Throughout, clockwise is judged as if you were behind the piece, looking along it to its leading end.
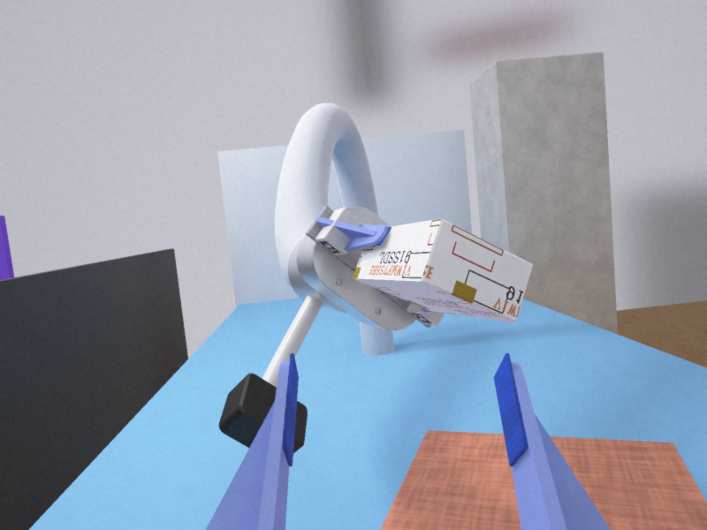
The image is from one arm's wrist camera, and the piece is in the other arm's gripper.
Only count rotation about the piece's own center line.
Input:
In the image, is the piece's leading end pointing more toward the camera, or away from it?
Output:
toward

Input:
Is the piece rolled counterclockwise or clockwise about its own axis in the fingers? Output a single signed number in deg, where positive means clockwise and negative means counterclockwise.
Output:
+14
